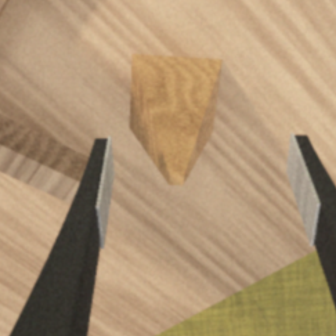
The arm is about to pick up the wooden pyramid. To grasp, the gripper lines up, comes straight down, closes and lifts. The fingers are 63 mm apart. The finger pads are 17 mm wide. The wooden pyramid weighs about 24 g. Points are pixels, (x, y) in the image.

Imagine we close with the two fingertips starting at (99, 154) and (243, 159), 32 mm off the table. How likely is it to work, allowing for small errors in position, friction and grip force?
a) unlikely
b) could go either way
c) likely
c
